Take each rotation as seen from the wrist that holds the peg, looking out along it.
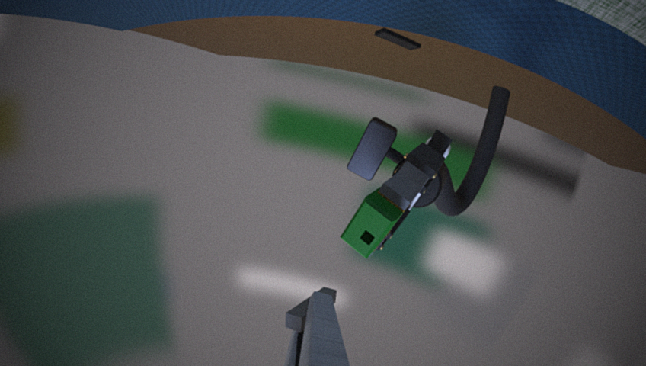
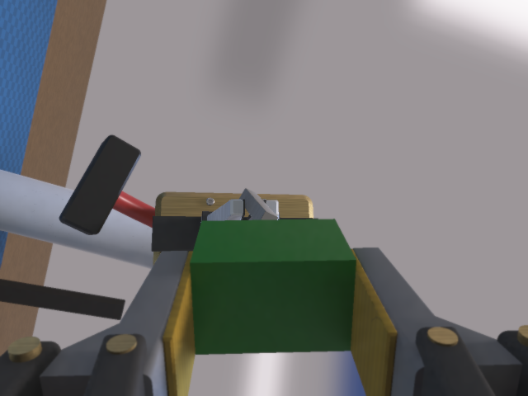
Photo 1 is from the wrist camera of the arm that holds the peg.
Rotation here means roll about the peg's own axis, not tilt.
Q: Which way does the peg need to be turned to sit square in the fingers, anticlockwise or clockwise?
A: Clockwise
